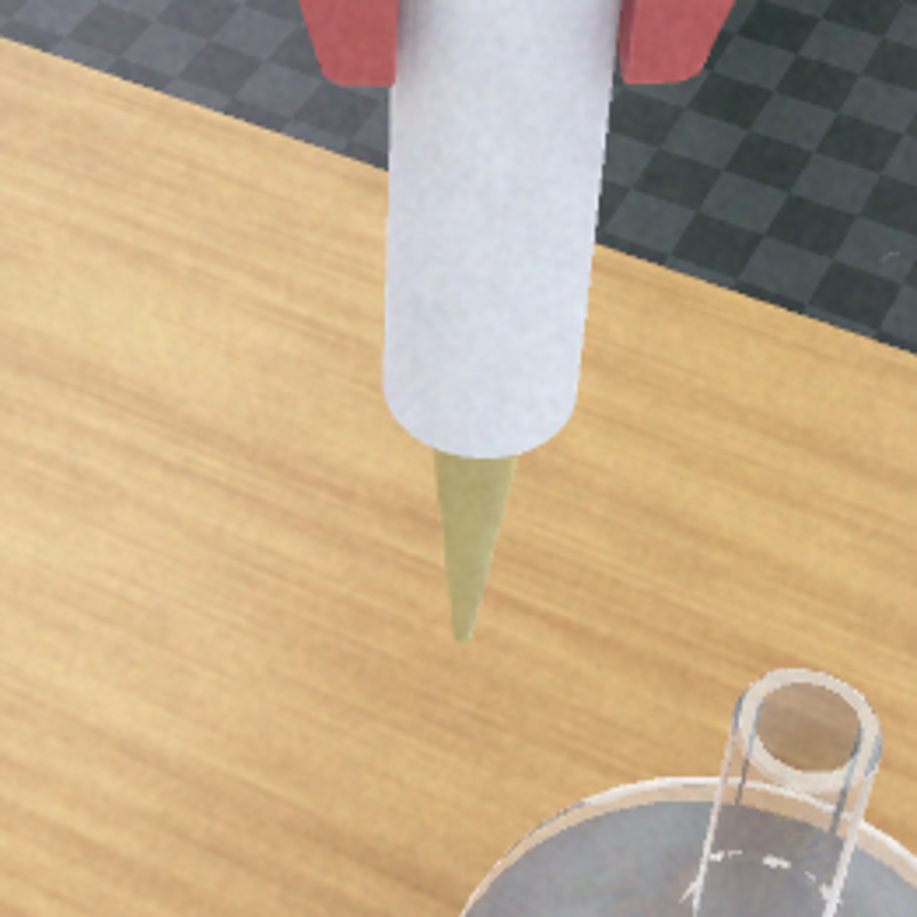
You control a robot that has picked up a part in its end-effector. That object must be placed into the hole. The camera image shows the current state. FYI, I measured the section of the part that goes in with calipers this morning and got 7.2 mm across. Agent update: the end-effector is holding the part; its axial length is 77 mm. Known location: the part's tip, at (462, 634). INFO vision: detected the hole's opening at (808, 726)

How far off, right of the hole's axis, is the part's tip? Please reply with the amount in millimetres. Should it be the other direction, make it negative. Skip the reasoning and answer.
-27

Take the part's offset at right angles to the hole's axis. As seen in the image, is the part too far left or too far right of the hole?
Too far left

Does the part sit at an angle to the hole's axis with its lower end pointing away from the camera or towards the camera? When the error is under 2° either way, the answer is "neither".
neither
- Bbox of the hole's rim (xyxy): [754, 682, 862, 772]
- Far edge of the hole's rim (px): (812, 683)
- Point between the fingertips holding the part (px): (505, 48)
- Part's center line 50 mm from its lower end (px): (497, 128)
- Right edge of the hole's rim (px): (862, 737)
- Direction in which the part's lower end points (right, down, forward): [0.01, 0.72, 0.70]
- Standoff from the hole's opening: 11 mm
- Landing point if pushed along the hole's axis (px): (456, 717)
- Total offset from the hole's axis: 27 mm
